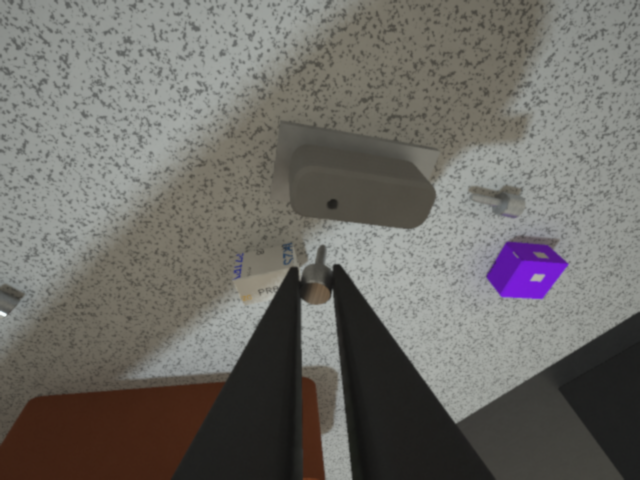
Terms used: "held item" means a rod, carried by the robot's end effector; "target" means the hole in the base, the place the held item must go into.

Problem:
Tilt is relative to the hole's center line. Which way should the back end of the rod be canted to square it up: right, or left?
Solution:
It should be canted right.

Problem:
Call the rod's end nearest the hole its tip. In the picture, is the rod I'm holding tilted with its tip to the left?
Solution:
No

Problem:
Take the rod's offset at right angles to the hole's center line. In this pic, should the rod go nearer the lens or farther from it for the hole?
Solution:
Nearer

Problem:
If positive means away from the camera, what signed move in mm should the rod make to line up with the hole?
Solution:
-17.6 mm

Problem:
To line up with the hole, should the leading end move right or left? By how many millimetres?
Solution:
8.0 mm right

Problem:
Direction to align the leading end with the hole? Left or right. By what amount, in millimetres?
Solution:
8.0 mm right

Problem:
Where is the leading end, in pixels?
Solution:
[322, 246]

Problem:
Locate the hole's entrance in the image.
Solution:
[332, 204]

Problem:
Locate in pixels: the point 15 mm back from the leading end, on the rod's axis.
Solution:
[319, 269]

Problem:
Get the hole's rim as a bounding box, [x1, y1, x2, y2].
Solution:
[327, 199, 338, 209]

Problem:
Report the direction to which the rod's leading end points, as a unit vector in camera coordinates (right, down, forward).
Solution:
[0.11, -0.58, 0.81]

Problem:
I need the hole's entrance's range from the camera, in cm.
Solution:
13.8 cm

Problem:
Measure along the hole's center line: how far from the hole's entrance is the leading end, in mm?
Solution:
3.4 mm

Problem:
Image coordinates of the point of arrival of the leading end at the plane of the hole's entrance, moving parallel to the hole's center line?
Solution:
[322, 242]
